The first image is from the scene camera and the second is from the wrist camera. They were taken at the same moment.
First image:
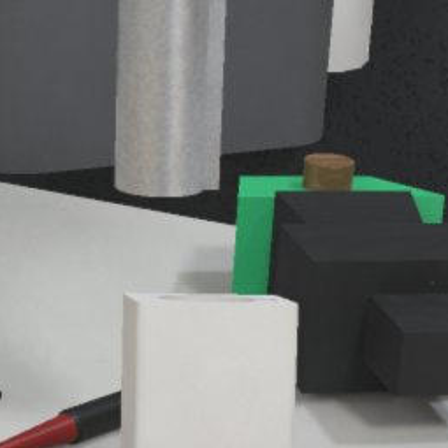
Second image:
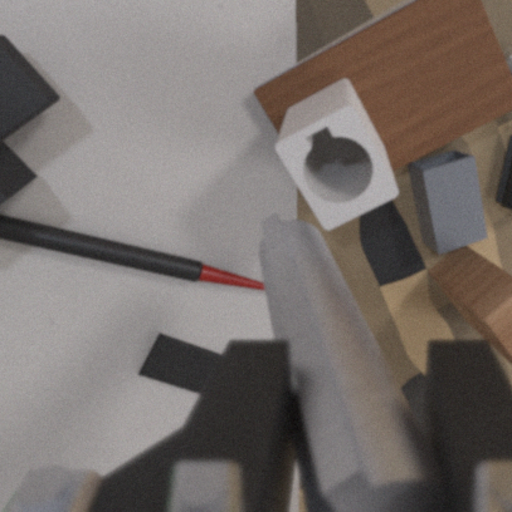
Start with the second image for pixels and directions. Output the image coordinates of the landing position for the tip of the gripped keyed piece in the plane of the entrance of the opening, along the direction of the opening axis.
(296, 220)
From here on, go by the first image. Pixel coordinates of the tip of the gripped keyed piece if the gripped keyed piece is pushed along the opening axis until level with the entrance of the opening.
(157, 291)
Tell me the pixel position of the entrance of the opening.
(208, 298)
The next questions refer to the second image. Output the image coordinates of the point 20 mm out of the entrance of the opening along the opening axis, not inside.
(339, 195)
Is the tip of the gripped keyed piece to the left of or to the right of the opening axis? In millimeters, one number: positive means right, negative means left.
-11.0
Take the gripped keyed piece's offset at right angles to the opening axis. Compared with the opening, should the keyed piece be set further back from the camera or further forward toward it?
Further forward
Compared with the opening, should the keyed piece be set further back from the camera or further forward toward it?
Further forward
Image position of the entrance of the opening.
(338, 170)
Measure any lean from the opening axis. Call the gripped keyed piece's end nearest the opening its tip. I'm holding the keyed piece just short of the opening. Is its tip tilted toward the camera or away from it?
Away from the camera.
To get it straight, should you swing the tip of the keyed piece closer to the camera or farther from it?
closer
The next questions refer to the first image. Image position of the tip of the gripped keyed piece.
(159, 186)
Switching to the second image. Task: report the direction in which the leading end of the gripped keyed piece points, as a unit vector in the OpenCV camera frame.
[-0.23, -0.30, 0.92]
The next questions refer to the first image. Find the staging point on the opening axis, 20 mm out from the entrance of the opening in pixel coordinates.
(211, 191)
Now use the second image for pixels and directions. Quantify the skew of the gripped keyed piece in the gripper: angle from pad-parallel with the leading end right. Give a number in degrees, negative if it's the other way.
-14
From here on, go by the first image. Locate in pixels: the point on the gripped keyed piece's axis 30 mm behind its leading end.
(163, 31)
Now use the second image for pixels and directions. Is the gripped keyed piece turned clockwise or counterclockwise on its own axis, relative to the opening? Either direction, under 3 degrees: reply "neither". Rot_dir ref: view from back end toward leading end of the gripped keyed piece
neither
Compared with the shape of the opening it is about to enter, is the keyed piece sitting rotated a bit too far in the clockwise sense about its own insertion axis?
No
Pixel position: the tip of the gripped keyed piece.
(292, 251)
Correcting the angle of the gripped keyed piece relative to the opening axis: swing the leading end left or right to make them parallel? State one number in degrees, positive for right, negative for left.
10
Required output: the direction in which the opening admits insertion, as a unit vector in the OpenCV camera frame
[-0.05, -0.38, 0.92]
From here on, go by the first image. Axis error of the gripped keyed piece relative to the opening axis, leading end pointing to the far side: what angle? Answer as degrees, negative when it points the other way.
12
